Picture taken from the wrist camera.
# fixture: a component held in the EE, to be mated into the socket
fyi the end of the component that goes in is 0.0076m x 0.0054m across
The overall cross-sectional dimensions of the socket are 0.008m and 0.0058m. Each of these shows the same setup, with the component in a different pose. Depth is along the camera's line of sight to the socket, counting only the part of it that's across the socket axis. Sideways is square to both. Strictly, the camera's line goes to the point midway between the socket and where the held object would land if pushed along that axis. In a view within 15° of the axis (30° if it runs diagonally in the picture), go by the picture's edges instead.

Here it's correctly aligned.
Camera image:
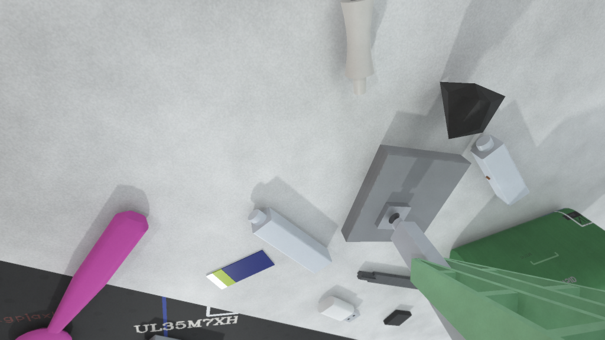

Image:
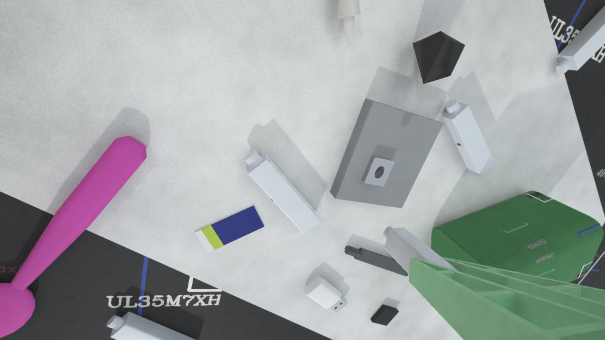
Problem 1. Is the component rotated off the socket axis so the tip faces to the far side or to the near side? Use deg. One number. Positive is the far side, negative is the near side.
-1
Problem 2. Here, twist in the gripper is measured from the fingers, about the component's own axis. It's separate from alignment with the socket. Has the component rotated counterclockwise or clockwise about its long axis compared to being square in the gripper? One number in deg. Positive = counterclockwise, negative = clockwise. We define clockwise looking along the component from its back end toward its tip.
0
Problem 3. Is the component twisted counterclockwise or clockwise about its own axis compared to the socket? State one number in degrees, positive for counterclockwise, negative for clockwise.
6
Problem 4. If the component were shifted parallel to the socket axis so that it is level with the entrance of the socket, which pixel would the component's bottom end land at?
(365, 208)
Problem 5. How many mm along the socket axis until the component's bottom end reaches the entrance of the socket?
24.4 mm

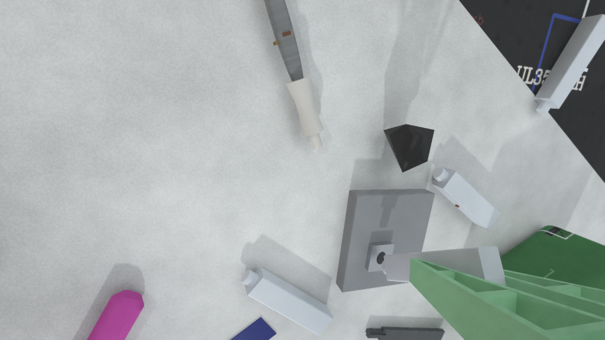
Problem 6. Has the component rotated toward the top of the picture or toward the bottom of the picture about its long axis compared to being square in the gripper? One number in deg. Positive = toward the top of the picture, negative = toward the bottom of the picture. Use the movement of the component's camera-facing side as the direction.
-1
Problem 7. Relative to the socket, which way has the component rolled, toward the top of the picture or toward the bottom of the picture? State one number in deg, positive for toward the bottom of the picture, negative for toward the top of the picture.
-4
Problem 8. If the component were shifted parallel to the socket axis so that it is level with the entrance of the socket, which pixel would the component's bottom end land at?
(378, 260)
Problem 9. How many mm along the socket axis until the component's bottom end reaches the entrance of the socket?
6.4 mm

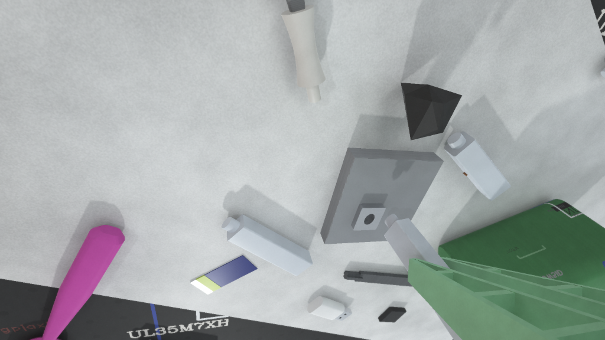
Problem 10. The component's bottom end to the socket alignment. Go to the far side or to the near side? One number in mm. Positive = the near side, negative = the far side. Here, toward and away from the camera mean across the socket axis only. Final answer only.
-1.9
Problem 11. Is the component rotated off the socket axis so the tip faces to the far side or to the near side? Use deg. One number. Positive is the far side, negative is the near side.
-14
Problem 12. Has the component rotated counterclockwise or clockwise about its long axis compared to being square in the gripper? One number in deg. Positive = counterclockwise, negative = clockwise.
-1
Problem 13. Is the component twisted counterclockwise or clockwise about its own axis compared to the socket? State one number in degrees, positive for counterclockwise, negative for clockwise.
-4
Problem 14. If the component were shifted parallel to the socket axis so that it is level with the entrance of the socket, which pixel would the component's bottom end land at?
(383, 208)
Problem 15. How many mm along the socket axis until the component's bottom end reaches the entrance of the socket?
7.2 mm

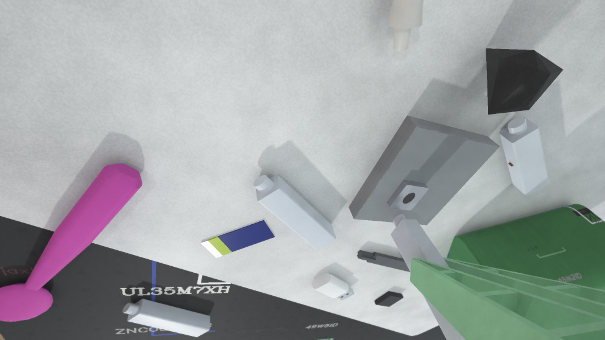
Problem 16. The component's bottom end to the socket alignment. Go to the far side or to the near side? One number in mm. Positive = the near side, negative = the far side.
8.1
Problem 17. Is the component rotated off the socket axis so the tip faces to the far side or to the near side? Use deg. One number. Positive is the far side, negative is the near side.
-2
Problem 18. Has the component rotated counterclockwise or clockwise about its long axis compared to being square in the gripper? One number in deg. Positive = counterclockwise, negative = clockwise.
-2
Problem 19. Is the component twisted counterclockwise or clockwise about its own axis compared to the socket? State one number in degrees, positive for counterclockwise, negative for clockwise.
2
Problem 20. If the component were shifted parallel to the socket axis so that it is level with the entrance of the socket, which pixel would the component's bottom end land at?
(395, 215)
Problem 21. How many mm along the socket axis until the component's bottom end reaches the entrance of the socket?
2.5 mm

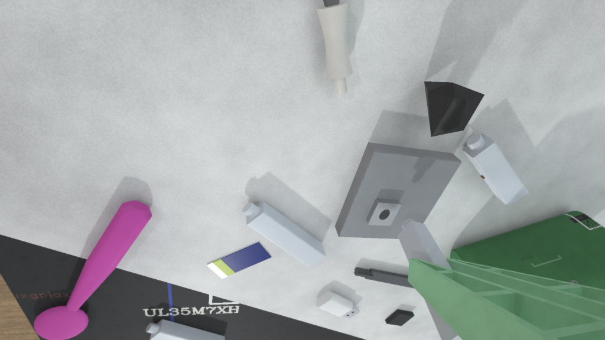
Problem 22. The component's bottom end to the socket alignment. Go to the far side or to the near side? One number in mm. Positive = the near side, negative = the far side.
5.2
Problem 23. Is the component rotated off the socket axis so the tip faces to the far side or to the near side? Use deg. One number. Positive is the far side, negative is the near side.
4
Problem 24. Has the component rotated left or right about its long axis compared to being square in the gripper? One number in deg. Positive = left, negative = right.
-7
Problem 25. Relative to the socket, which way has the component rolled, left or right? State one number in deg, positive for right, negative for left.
9
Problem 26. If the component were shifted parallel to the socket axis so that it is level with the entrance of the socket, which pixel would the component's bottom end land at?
(400, 212)
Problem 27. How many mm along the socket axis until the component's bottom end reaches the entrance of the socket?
7.8 mm

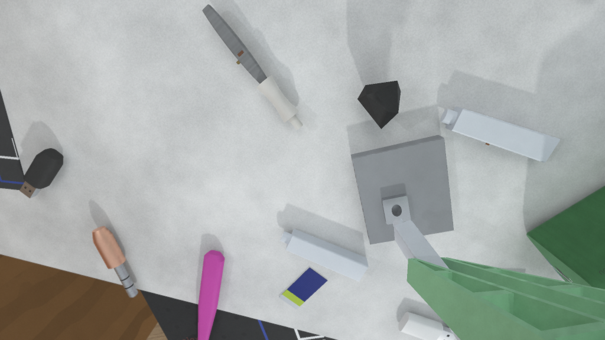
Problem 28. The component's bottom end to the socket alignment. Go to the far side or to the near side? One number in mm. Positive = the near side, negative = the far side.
-3.9
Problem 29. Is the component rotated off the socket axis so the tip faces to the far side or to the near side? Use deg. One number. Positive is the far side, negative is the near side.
-23
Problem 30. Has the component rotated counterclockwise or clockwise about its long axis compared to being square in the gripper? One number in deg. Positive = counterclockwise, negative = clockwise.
29
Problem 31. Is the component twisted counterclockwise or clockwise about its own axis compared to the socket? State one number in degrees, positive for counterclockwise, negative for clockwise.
1
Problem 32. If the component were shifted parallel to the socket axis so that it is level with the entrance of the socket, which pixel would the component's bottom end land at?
(389, 207)
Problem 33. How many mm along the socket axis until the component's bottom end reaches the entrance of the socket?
18.6 mm

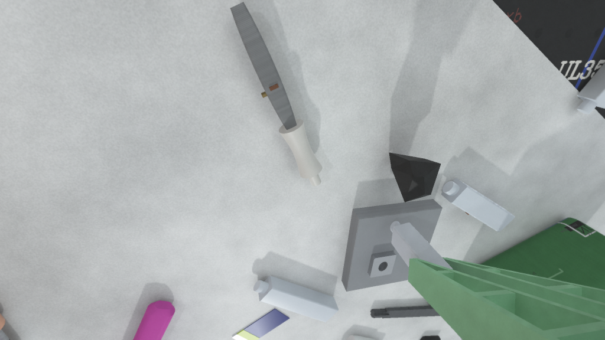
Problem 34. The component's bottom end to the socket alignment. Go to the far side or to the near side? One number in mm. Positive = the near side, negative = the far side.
-27.2
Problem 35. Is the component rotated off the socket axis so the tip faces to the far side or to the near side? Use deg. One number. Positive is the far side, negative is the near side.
-2
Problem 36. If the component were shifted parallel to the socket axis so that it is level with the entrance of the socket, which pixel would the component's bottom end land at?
(393, 224)
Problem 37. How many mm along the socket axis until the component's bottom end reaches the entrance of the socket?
1.4 mm
